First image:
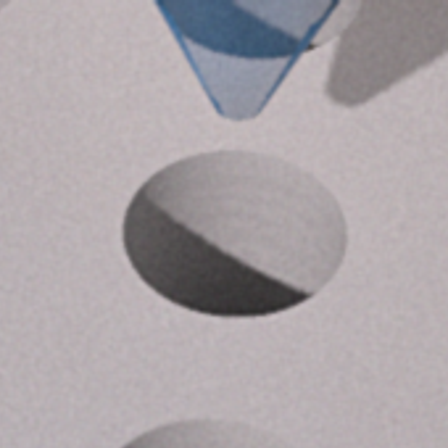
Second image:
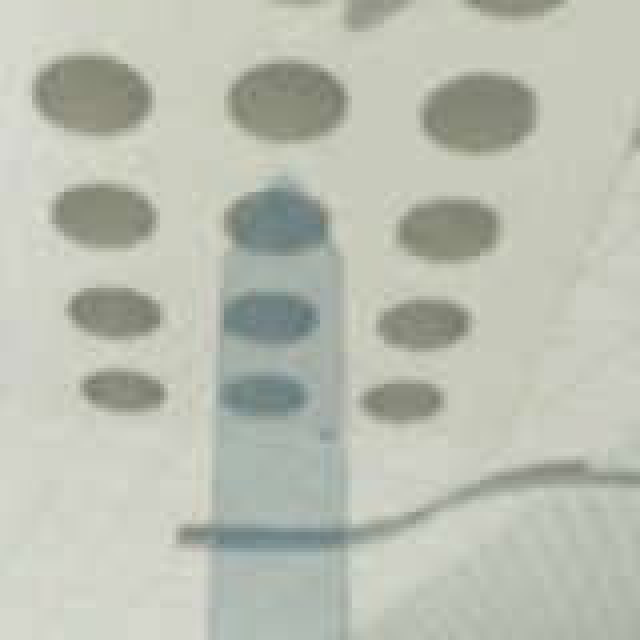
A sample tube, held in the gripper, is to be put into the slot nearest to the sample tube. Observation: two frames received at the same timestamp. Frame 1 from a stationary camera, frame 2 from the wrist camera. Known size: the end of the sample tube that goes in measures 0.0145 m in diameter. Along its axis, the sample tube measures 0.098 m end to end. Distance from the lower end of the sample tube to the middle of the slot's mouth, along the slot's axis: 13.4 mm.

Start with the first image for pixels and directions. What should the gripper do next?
It's lined up and straight, so push it straight in.
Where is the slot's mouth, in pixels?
(234, 232)
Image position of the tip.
(238, 101)
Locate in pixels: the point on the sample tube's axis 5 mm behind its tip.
(241, 49)
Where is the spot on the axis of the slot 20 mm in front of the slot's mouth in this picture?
(245, 30)
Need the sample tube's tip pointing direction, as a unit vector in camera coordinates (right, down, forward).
[-0.02, 0.53, 0.85]
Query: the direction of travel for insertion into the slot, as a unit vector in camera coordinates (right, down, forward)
[-0.02, 0.53, 0.85]
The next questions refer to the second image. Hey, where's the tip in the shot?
(284, 182)
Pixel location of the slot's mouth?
(287, 103)
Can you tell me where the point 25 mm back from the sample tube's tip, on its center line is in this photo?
(281, 350)
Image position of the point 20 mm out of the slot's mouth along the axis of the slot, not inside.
(285, 222)
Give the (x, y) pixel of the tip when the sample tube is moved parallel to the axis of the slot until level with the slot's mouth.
(285, 104)
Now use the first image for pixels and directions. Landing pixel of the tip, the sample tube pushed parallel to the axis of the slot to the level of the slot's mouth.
(231, 234)
